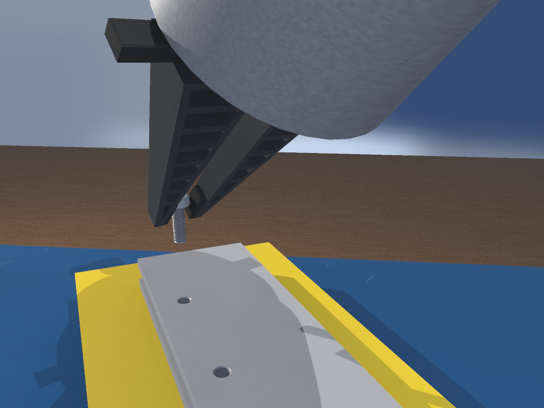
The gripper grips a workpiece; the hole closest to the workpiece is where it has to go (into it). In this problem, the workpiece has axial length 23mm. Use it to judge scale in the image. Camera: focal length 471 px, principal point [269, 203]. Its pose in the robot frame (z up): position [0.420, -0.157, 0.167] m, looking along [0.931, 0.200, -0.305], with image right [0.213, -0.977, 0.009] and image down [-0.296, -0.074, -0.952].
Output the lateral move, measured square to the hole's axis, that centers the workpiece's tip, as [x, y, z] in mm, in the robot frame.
[-0.5, -0.7, 0.0]
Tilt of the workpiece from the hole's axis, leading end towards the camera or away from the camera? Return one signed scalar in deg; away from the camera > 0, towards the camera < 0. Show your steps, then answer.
Leading end at [180, 241]
10 mm back along its center line: [178, 221]
If it were straight, that would be at [179, 221]
The difference has a component of 0.4 px towards the camera
At about 0.72 px/mm, that's 0.4 / 0.72 = 0.6 mm
Its upper end leans asin(0.6 / 10) = 3° that way, so its leading end points away from the camera
Answer: 3
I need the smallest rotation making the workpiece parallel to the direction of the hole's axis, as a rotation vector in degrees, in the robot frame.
[0, 4, 0]
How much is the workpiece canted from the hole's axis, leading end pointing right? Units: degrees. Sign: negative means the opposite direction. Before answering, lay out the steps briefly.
Leading end at [180, 241]
10 mm back along its center line: [178, 221]
If it were straight, that would be at [179, 221]
The difference has a component of 0.5 px left
At about 2.16 px/mm, that's 0.5 / 2.16 = 0.2 mm
Its upper end leans asin(0.2 / 10) = 1° that way, so its leading end points right
Answer: 1
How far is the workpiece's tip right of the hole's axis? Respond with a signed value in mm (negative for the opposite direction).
-0.4
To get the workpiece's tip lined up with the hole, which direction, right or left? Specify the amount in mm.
Right, 0.4 mm
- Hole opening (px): [184, 300]
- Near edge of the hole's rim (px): [184, 303]
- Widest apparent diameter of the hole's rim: 13 px
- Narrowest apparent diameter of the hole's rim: 6 px
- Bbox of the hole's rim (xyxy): [178, 297, 190, 303]
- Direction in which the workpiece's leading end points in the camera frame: [0.00, 0.93, 0.37]
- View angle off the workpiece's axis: 64 deg
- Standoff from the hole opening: 31.4 mm
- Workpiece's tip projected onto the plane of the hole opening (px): [183, 299]
